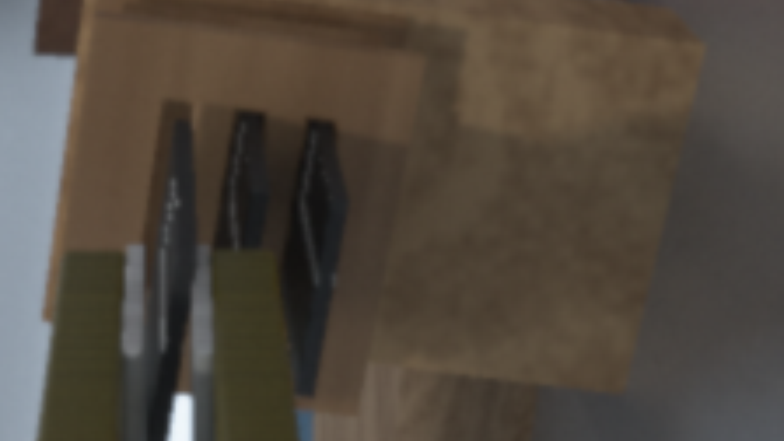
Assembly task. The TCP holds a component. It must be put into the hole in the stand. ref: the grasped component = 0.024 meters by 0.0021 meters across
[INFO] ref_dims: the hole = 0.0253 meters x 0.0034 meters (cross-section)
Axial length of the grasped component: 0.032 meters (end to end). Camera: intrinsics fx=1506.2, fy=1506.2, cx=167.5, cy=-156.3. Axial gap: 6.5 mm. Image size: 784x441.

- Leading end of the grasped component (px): [169, 214]
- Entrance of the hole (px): [165, 200]
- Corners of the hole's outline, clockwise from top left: [166, 101], [194, 105], [165, 295], [138, 291]
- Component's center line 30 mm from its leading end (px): [169, 359]
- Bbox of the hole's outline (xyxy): [138, 101, 194, 295]
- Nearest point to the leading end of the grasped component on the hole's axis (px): [165, 225]
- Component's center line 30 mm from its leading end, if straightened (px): [169, 359]

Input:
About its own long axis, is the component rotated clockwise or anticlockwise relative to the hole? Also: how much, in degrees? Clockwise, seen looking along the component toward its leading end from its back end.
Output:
0°

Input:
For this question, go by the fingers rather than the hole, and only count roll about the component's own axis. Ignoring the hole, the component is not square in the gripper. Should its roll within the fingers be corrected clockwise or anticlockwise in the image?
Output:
Anticlockwise

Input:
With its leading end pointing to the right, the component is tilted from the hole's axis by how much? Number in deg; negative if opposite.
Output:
0

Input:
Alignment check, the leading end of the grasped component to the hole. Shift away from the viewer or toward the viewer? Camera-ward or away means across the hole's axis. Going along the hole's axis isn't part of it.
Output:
Away

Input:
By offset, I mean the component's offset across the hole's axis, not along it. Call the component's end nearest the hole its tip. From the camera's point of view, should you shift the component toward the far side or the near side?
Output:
The far side
